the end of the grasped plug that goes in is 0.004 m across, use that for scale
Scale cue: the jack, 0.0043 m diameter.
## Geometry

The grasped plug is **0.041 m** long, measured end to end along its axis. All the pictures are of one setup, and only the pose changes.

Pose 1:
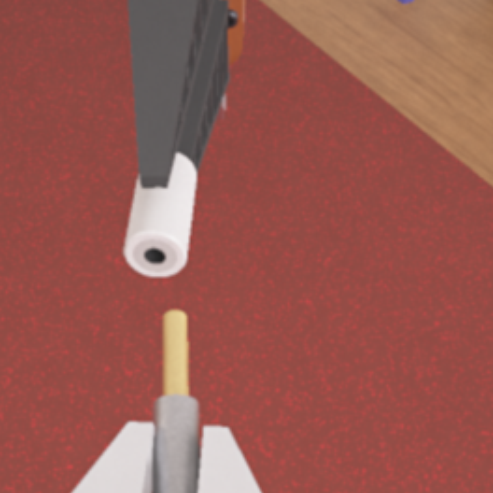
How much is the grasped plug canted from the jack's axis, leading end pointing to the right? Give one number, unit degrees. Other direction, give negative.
-6.4
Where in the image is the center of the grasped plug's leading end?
[174, 314]

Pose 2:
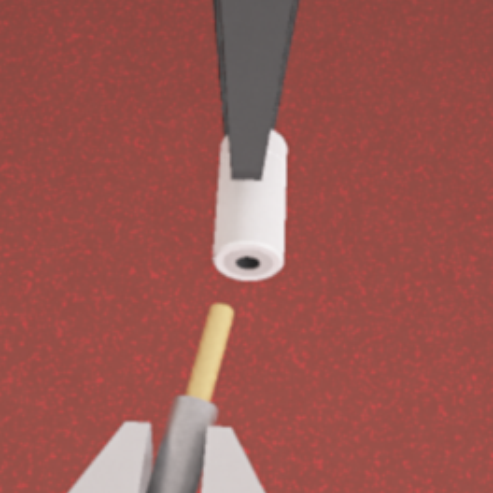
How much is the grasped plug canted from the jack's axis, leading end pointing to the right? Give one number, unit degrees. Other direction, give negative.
10.6
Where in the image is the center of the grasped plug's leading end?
[222, 307]

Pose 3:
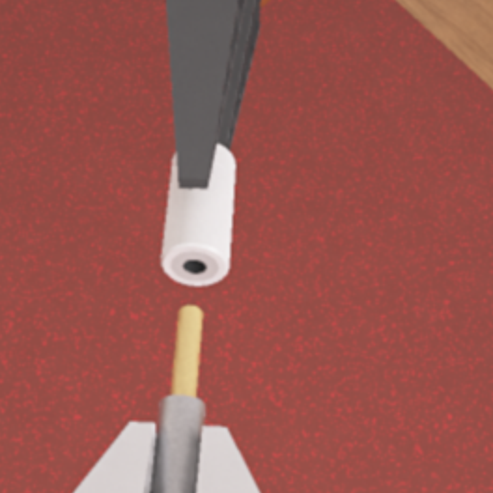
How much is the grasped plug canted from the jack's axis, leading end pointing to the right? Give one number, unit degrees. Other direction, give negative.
0.0
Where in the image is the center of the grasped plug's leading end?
[190, 309]

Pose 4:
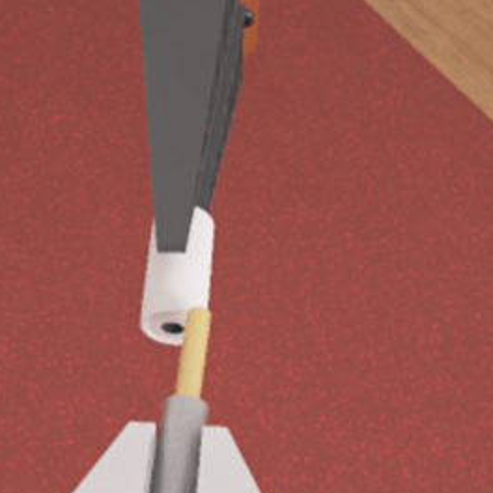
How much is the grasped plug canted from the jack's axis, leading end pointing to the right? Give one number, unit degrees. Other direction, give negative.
2.9
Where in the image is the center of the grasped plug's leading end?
[199, 310]

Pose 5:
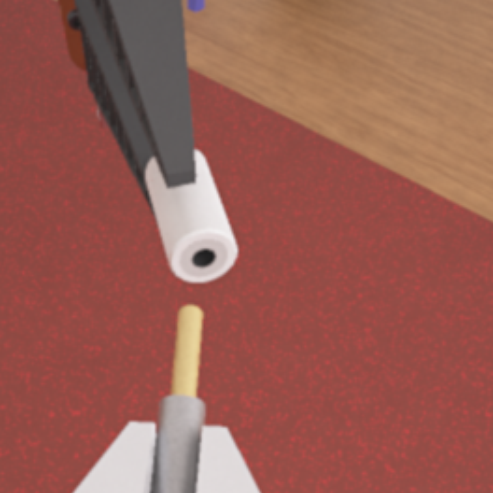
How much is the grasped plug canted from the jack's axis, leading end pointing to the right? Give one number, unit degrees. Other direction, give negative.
17.8
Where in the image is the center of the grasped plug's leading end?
[190, 309]

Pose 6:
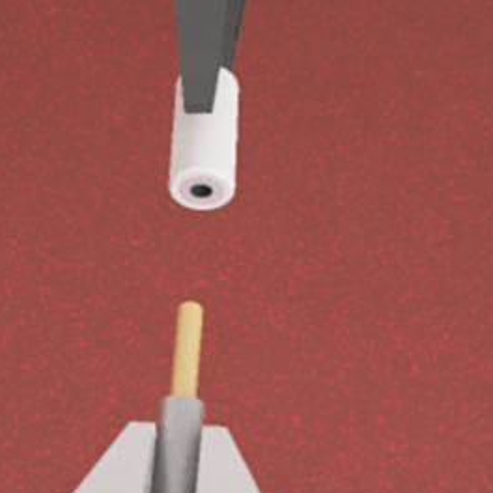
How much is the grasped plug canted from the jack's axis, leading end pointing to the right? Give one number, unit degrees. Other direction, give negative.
1.3
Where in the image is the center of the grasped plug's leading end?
[190, 305]

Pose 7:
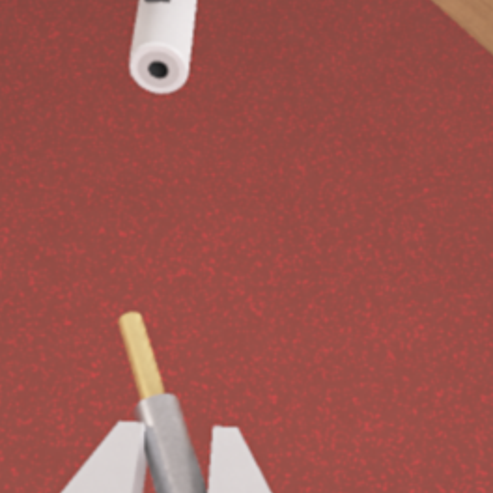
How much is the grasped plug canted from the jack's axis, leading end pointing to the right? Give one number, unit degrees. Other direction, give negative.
-19.5
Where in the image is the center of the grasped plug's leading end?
[129, 317]

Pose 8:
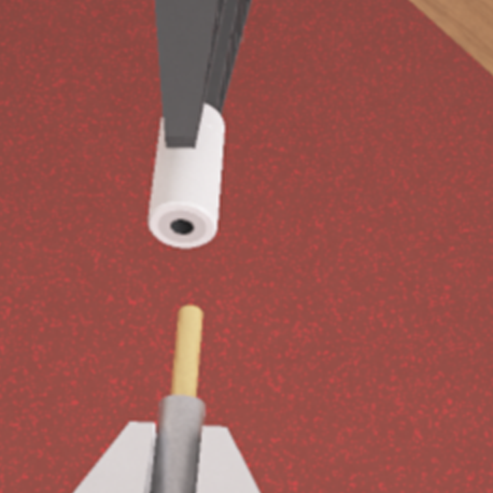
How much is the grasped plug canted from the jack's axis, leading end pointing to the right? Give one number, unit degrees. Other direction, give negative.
0.0
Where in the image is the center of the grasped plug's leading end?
[190, 309]
